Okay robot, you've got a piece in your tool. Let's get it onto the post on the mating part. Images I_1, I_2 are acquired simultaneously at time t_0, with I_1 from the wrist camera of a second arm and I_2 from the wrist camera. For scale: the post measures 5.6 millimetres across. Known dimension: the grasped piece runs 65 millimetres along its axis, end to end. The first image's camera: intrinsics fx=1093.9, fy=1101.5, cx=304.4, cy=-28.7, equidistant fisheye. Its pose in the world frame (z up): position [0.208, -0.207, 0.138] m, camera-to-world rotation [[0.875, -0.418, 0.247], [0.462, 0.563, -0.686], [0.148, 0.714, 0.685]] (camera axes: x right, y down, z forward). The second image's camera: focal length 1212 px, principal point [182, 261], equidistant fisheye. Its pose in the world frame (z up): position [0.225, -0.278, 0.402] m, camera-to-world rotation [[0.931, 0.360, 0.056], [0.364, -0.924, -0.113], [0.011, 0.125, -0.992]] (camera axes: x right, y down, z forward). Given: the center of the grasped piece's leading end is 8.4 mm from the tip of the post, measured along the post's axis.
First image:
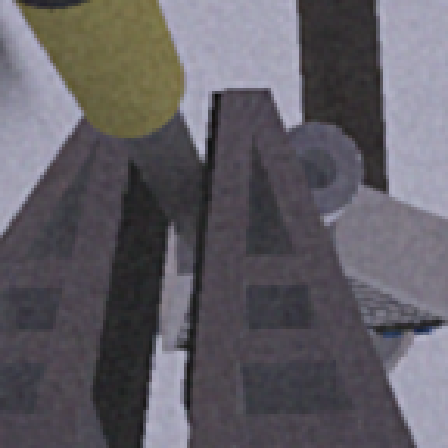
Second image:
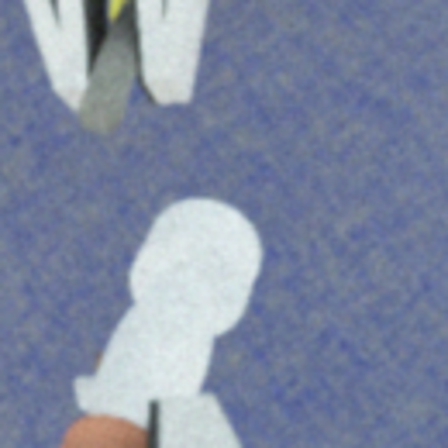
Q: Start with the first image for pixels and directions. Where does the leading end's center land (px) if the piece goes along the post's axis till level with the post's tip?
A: [312, 147]

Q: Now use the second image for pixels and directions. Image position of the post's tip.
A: [100, 113]

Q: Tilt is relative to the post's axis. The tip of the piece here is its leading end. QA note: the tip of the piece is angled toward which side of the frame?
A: Right

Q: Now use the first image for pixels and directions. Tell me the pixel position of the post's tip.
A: [224, 267]

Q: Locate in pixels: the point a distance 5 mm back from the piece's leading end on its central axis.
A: [309, 177]

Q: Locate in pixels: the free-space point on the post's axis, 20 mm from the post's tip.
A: [242, 301]

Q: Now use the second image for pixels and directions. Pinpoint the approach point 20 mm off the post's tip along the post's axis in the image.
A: [81, 170]

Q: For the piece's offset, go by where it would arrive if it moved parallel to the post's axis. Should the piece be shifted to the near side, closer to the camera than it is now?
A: Yes

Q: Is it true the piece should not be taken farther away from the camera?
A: Yes

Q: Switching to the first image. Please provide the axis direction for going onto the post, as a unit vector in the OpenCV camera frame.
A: [-0.06, -0.49, -0.87]

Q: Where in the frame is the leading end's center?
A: [315, 169]

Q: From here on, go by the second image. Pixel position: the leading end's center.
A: [205, 247]

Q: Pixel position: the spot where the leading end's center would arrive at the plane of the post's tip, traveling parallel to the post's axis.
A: [207, 220]

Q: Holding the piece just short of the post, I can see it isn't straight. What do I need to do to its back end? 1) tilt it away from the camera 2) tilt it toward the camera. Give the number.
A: 2

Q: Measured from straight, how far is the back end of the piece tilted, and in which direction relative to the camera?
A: 10°, away from the camera

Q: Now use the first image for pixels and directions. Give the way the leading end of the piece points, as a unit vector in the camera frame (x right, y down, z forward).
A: [0.16, -0.39, -0.91]

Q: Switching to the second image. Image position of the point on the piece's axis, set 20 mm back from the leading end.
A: [164, 343]
